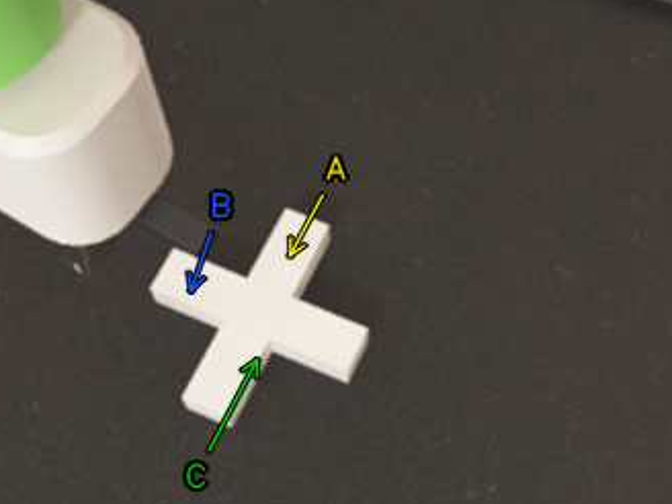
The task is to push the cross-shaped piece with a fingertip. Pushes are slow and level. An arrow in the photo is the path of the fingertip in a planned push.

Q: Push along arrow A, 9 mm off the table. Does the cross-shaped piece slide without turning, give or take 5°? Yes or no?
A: Yes
